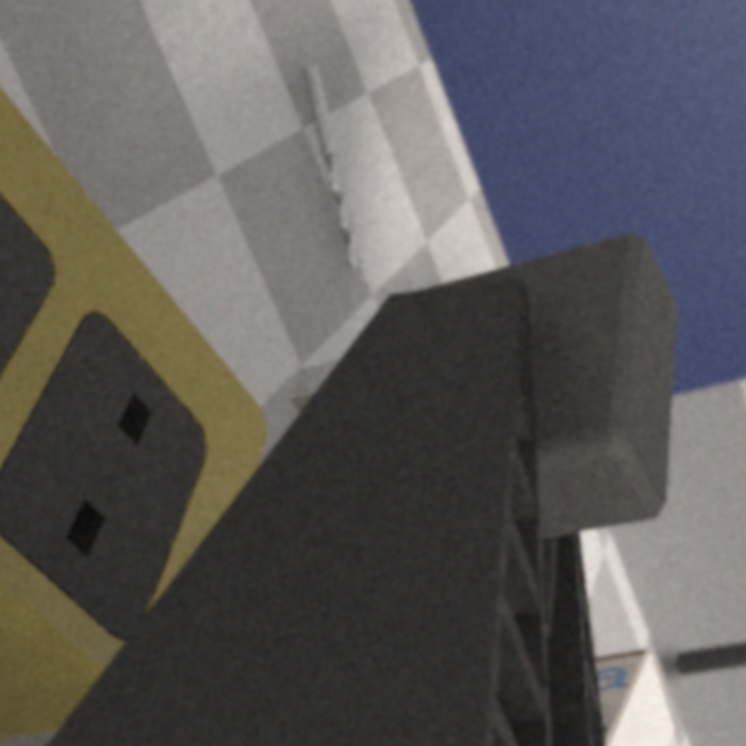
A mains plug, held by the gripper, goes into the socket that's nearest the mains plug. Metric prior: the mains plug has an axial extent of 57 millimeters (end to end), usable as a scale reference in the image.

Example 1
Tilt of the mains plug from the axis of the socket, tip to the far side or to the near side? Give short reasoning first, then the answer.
If it were straight, the mains plug would be seen about 58° from end-on
It's seen about 55° from end-on
Its rear end leans 58 - 55 = 3° to the near side, so its tip points to the far side
So: Far side
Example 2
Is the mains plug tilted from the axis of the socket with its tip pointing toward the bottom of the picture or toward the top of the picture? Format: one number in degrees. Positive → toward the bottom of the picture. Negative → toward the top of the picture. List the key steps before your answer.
Tip at [278, 448]
50 mm back along its center line: [599, 376]
If it were straight, that would be at [603, 368]
The difference has a component of 6.3 px toward the bottom of the picture
At about 7.74 px/mm, that's 6.3 / 7.74 = 0.8 mm
Its rear end leans asin(0.8 / 50) = 1° that way, so its tip points toward the top of the picture
So: -1
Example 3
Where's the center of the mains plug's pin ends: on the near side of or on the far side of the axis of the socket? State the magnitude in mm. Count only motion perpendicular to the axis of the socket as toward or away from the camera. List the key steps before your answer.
Tip at [278, 448], socket at [111, 470]
Gap along the axis ≈ 31.9 mm
Pushed straight in, it lands at [101, 492]
Its miss has a component of 14.4 px to the near side
Scale that way ≈ 4.47 px/mm
Offset = 14.4 / 4.47 = 3.2 mm
So: 3.2 mm to the near side
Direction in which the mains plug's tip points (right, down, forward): [-0.90, 0.23, 0.36]
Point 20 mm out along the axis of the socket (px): [218, 443]
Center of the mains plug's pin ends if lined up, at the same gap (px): [285, 426]
